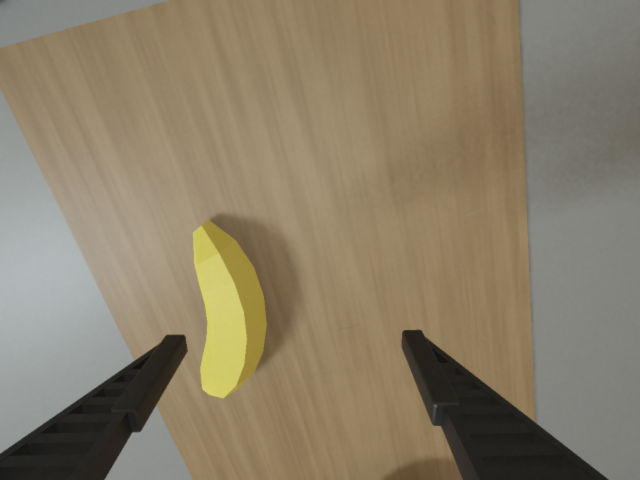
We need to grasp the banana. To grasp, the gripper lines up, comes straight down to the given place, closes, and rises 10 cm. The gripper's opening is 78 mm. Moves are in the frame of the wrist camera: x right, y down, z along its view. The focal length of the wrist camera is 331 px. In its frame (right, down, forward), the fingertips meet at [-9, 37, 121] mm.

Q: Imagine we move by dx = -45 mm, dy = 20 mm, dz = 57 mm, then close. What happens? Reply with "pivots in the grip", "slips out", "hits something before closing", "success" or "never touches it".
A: never touches it

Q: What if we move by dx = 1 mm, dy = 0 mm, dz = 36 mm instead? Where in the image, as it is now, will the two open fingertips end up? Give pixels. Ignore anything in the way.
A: [219, 319] and [384, 316]

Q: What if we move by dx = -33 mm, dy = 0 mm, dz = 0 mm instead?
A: [95, 344] and [310, 340]
